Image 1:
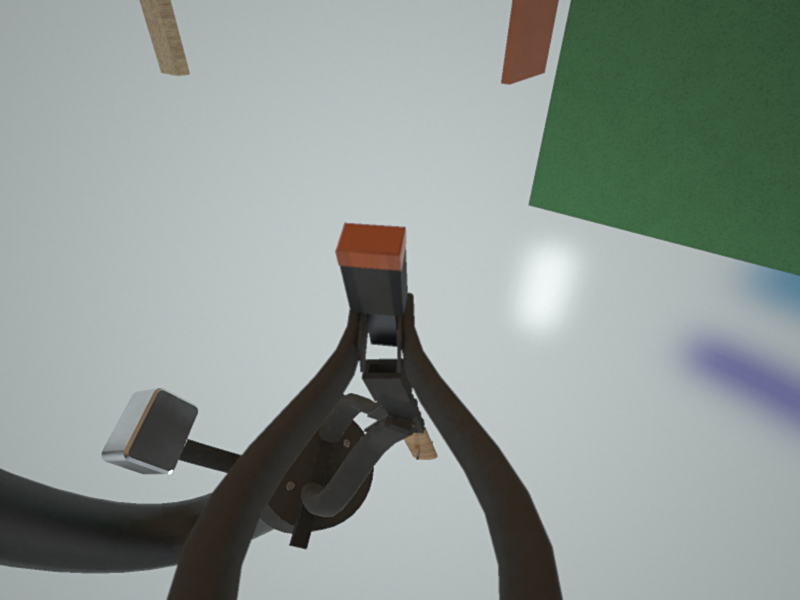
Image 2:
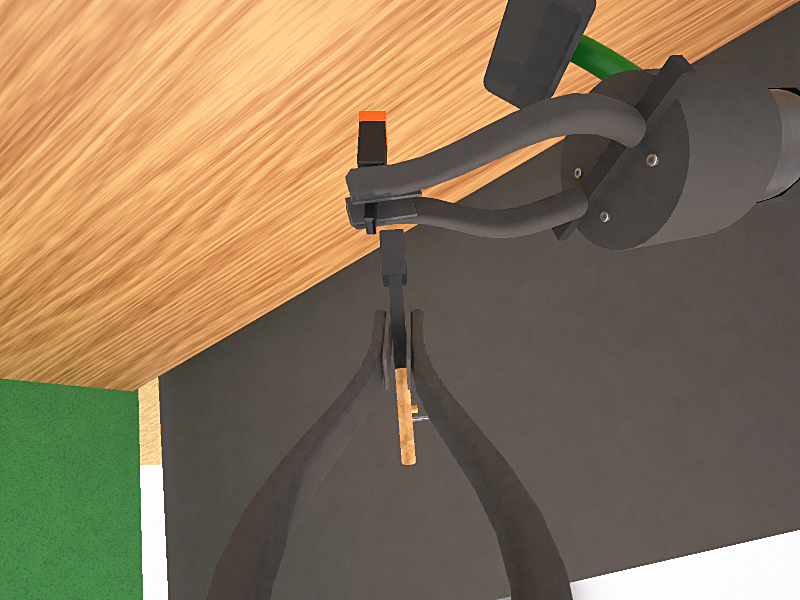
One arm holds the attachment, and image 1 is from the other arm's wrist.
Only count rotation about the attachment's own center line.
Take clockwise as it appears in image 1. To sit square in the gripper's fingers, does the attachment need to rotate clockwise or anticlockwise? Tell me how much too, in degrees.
clockwise, 3°
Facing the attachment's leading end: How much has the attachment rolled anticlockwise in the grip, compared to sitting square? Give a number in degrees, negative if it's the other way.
+3
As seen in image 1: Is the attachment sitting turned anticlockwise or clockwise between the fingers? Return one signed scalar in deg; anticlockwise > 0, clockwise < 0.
+3
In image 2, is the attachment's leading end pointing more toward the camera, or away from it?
away
